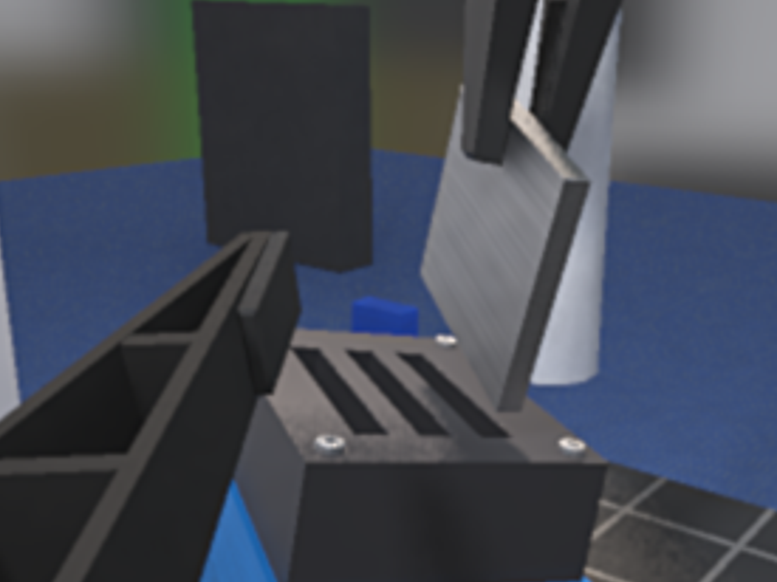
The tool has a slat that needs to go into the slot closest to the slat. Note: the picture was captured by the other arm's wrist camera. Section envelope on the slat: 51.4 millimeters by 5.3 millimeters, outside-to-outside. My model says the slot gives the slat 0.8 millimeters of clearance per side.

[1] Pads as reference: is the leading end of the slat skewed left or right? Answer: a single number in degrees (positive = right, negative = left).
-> 4
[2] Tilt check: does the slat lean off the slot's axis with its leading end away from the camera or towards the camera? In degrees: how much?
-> away, 17°
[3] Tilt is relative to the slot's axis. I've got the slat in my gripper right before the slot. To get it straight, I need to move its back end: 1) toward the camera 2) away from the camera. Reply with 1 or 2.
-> 2
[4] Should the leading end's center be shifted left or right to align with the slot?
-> left
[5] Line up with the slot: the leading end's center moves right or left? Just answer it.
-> left
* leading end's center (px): (466, 337)
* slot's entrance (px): (448, 390)
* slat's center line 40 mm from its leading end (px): (511, 164)
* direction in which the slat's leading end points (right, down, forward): [-0.25, 0.83, 0.49]
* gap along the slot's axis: 13.3 mm
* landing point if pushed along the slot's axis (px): (455, 397)
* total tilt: 18°
